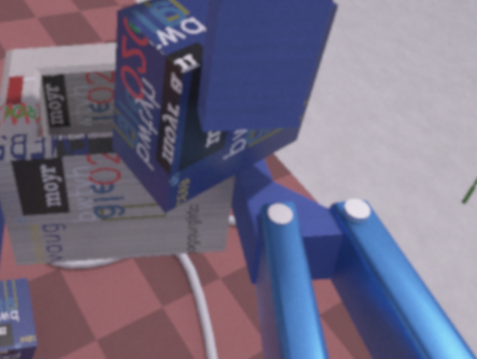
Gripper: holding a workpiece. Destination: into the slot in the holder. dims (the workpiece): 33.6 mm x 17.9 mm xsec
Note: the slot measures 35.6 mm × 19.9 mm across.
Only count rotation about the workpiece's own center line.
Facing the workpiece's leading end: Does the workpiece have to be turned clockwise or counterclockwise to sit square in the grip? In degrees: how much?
counterclockwise, 30°
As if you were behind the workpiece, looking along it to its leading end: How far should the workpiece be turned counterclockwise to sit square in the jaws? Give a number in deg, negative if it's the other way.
-30
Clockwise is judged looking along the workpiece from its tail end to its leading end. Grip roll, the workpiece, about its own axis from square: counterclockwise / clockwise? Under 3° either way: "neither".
counterclockwise
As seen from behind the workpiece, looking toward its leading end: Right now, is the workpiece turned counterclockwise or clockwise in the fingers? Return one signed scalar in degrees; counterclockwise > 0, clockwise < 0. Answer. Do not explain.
30
